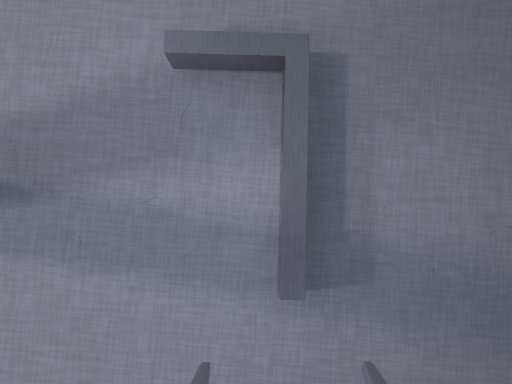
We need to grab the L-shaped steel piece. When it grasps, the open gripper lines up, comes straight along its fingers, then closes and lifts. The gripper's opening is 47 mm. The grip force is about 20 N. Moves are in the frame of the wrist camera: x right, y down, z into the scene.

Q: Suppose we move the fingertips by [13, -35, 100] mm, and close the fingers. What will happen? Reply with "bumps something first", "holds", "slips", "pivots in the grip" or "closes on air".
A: pivots in the grip

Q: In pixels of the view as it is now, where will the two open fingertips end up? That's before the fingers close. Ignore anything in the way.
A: [253, 223] and [332, 222]

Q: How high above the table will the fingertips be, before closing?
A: 19 mm
